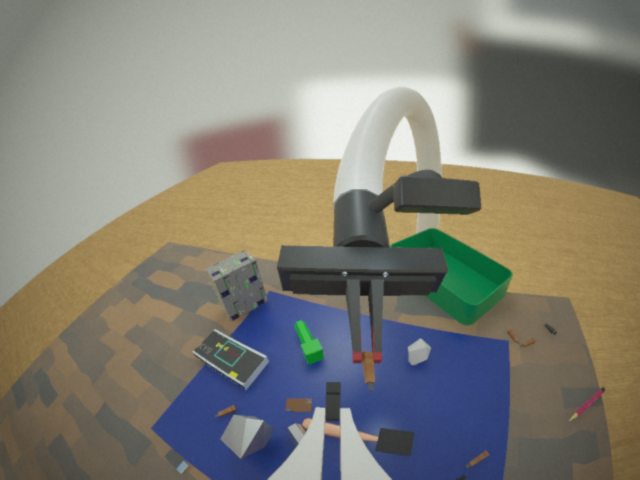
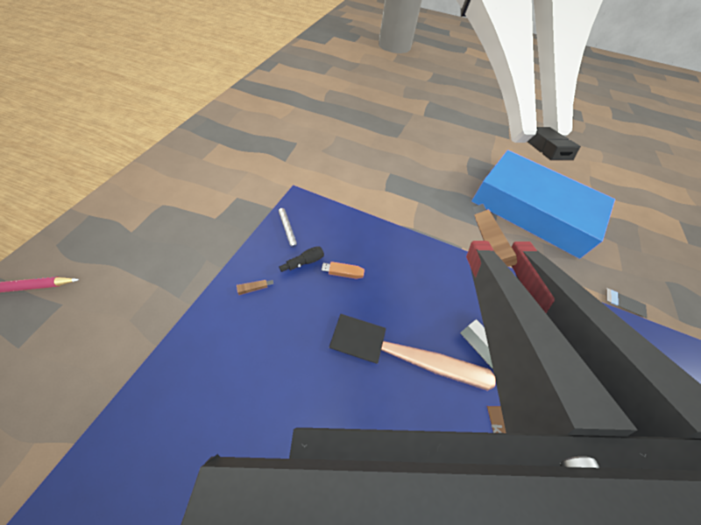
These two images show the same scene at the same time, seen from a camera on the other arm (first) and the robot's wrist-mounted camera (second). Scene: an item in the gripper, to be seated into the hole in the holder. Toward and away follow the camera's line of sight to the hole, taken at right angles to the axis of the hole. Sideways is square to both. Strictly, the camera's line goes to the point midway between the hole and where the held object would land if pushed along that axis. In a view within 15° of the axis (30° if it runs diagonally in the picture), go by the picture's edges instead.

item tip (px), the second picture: (477, 206)

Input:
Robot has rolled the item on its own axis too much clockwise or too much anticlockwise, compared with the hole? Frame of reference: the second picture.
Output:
anticlockwise

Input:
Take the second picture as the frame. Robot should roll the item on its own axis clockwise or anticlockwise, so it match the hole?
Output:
clockwise

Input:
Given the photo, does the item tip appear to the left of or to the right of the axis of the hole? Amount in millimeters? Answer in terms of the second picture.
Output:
left, 33 mm
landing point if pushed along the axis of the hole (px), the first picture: (371, 390)
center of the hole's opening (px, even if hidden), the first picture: (333, 383)
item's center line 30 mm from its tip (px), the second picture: (504, 262)
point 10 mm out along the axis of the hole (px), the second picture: (581, 165)

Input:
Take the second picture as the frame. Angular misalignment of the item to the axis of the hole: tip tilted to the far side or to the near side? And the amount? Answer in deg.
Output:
near side, 8.0°

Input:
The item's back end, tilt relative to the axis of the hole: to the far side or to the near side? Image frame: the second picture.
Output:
far side
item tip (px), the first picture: (371, 390)
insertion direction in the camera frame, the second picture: [0.02, -0.65, 0.76]
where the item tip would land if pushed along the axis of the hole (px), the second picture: (477, 205)
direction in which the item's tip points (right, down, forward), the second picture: [-0.03, -0.76, 0.65]

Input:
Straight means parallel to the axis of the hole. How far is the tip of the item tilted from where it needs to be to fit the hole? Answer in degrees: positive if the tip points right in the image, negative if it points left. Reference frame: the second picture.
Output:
+5.4°

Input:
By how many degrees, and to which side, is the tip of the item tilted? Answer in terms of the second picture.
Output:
5.4° to the right
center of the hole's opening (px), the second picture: (565, 153)
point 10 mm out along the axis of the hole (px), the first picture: (333, 367)
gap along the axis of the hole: 0 mm
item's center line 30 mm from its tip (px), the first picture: (366, 353)

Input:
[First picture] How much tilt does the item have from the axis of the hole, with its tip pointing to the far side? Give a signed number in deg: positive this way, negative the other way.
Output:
-9.0

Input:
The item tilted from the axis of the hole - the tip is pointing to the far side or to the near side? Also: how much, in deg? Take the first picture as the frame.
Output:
near side, 9.0°
